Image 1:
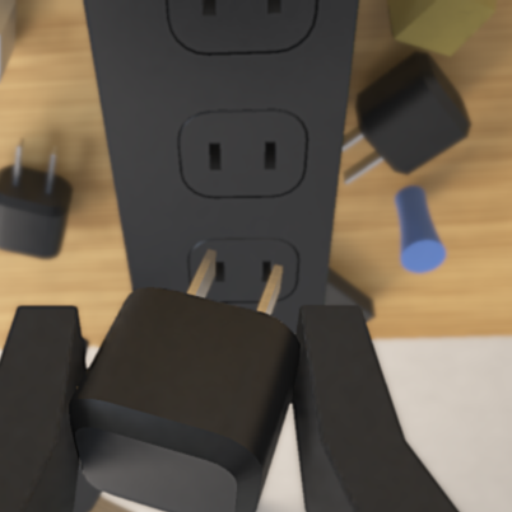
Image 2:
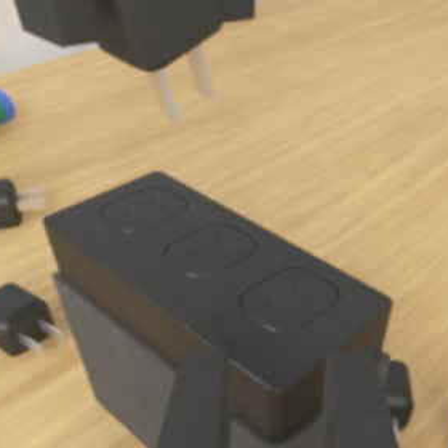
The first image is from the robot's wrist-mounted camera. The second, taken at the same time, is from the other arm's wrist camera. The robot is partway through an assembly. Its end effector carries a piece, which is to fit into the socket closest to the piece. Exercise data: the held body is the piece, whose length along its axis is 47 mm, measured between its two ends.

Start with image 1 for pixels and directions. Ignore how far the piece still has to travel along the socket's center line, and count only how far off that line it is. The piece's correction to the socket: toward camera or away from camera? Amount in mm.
Away from camera, 5.3 mm.
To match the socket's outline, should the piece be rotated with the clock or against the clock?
against
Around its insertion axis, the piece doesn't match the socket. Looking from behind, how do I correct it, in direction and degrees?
Counter-clockwise by 3°
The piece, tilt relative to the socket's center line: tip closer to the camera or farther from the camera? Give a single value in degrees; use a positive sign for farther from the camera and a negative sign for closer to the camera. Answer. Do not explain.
-1
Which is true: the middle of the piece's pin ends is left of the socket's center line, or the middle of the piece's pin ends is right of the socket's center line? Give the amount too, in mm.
right, 0.7 mm
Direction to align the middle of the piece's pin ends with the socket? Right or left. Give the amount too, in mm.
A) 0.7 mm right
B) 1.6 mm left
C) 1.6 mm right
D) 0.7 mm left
D
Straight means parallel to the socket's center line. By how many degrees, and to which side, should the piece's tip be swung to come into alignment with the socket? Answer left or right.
16 degrees, left
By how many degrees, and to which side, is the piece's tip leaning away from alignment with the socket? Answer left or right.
16 degrees, right
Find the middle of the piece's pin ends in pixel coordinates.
(244, 268)
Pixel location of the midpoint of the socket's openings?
(242, 156)
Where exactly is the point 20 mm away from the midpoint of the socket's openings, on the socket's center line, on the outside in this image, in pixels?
(241, 211)
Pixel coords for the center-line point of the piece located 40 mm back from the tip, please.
(171, 442)
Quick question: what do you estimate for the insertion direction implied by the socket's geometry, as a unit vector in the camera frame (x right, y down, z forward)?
[0.06, -0.76, 0.64]
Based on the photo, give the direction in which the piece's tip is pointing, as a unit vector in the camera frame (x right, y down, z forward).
[0.33, -0.74, 0.58]
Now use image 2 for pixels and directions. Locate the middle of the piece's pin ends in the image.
(189, 106)
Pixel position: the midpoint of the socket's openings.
(210, 248)
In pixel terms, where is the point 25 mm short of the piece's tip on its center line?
(158, 9)
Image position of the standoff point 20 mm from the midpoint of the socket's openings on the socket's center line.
(206, 193)
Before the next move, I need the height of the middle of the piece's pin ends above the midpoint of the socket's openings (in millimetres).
43.6 mm
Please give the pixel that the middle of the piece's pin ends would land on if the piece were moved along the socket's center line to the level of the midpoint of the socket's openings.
(201, 241)
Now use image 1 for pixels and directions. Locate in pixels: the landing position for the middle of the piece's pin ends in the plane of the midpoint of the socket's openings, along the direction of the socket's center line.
(245, 136)
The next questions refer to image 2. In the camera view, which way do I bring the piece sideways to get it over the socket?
To the right
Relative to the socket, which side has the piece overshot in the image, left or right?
Left
